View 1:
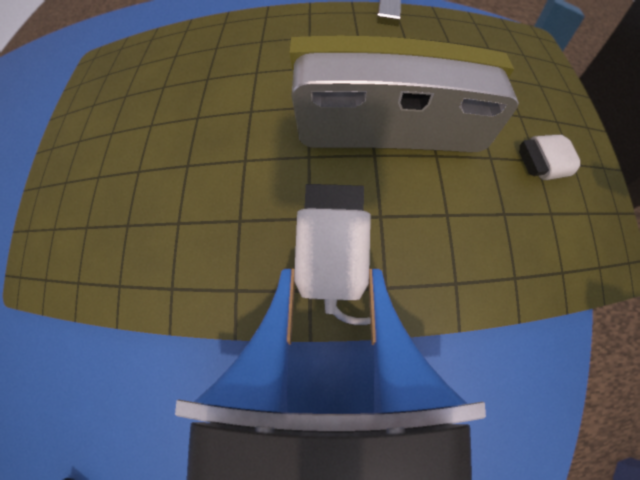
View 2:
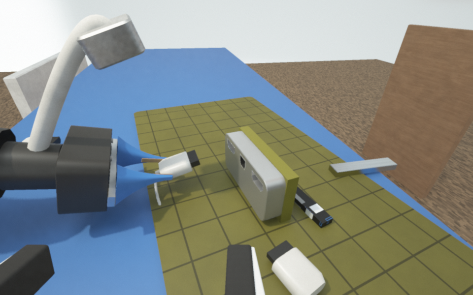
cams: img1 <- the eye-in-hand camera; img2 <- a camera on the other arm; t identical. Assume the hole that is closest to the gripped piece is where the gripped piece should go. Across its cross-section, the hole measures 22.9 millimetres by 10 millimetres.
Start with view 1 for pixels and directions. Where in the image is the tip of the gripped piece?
[334, 187]

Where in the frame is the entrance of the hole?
[338, 99]

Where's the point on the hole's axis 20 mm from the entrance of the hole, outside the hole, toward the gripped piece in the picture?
[339, 136]

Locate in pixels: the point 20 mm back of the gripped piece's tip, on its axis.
[333, 238]

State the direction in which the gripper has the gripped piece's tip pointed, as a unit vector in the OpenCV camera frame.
[0.04, -0.99, 0.11]

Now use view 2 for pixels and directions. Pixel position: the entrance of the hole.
[231, 146]

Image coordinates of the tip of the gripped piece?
[197, 157]

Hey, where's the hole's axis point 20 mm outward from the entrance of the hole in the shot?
[214, 150]

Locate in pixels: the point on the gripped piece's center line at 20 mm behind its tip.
[180, 163]

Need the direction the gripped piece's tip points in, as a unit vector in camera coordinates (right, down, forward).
[0.92, -0.34, 0.19]

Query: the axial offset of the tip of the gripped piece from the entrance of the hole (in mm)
40

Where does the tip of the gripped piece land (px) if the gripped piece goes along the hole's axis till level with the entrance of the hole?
[230, 151]

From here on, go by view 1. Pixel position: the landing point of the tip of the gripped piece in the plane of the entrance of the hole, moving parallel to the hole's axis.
[333, 109]

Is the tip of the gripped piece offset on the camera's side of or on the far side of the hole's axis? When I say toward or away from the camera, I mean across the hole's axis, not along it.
far side

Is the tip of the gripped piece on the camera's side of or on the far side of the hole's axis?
far side

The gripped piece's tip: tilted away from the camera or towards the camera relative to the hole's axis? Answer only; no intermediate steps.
towards

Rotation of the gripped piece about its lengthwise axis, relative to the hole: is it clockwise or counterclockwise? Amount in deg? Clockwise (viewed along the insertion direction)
0°

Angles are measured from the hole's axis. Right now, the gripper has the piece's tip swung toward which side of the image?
Right

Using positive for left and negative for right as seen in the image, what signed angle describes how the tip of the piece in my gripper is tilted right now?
-2°

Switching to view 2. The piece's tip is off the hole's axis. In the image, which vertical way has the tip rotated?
Up

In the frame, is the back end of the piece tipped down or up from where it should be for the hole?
down
